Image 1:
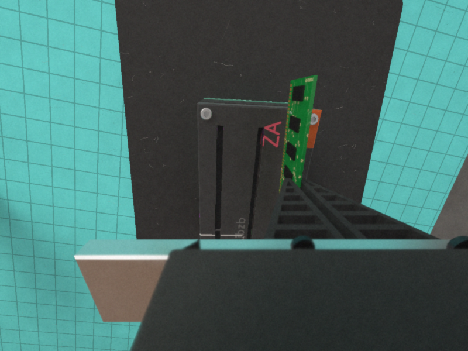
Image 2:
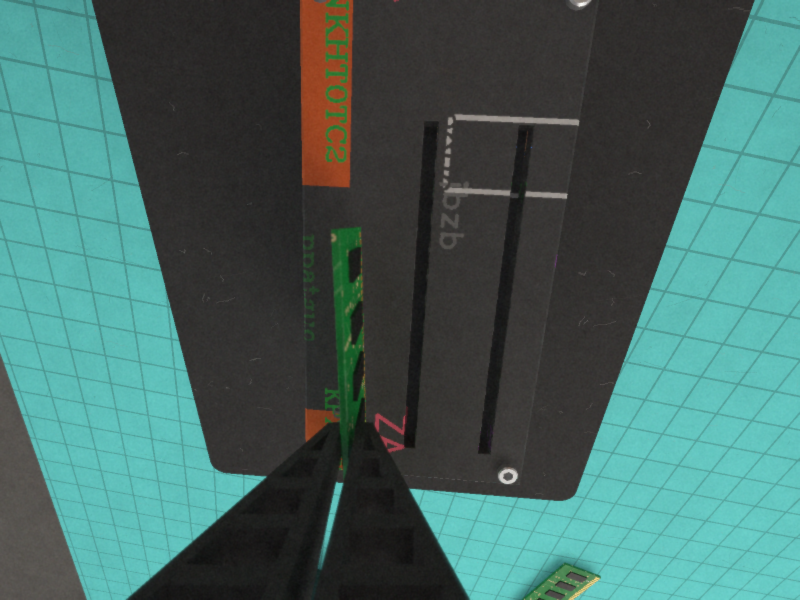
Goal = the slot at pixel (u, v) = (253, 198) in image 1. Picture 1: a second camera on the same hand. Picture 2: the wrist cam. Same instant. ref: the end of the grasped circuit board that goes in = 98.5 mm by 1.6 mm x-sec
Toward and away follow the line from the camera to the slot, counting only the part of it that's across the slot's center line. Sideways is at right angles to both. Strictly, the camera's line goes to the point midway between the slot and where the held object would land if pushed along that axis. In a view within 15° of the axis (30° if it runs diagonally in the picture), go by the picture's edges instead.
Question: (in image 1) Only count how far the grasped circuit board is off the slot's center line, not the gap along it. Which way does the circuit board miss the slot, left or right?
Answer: right
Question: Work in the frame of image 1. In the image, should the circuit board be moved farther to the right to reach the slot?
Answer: No
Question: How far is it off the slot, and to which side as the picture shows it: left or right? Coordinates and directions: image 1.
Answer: 28 mm to the right
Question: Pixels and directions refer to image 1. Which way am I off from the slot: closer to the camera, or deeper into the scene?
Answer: Closer to the camera.
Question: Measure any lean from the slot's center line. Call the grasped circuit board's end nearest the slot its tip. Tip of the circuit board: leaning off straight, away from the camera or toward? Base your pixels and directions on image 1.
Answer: Away
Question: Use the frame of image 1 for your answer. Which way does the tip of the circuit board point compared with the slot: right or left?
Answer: Right
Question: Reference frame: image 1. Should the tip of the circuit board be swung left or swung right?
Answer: It should be swung left.
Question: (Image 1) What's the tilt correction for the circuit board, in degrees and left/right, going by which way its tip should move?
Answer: 3° left
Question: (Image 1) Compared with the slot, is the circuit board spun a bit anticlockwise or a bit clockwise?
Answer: anticlockwise
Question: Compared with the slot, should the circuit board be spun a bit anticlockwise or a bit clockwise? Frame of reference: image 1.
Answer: clockwise
